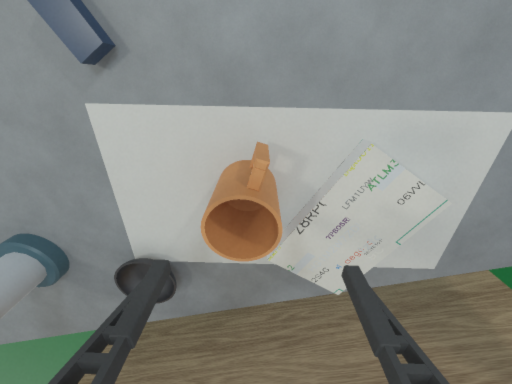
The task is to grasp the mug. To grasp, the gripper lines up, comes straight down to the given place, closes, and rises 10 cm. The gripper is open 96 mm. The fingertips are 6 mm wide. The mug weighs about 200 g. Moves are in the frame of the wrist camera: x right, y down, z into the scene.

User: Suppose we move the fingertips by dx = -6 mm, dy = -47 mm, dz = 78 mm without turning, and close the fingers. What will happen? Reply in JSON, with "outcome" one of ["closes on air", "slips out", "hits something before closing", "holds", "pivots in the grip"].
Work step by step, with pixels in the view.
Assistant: Open fingertips: (197, 185) and (301, 188)
Their height above the table: 62 mm
Way in: clear.
The fingers overlap it by 27 mm from their tips.
Width at the pads: 36 mm
Once gripped, the pads press on it head-on.
Weight: about 200 g
Center of mass: (246, 198), 25 mm horizontally from the middle of where it's gripped
The pads can hold that.
Answer: {"outcome": "holds"}

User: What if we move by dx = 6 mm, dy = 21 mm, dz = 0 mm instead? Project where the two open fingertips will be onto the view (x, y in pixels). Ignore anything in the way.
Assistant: (181, 301) and (353, 307)

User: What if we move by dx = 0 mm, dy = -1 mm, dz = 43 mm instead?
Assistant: (193, 244) and (319, 248)

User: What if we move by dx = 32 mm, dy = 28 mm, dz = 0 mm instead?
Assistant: (226, 315) and (398, 321)

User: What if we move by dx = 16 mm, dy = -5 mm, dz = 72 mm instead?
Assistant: (219, 232) and (327, 235)

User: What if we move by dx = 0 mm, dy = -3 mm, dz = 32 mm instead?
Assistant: (188, 246) and (324, 250)

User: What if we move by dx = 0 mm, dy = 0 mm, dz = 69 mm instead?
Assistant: (201, 238) and (310, 241)

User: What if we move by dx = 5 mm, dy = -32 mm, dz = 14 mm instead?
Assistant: (188, 206) and (341, 210)
